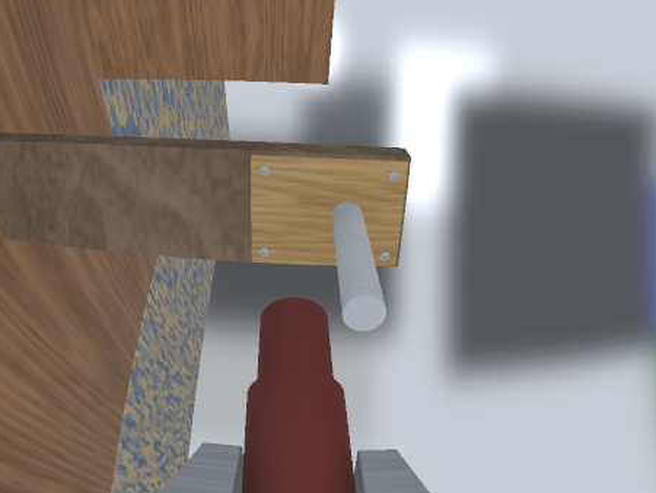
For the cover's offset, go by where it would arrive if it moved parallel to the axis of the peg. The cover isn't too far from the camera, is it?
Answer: No, it isn't.
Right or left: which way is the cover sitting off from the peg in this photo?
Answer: left
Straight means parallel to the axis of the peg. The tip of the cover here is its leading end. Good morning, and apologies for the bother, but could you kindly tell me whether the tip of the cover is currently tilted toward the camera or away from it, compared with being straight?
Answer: Toward
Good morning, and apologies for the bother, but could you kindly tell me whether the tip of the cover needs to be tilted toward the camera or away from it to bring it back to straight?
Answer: Away
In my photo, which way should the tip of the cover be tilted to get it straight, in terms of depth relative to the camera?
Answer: Away from the camera
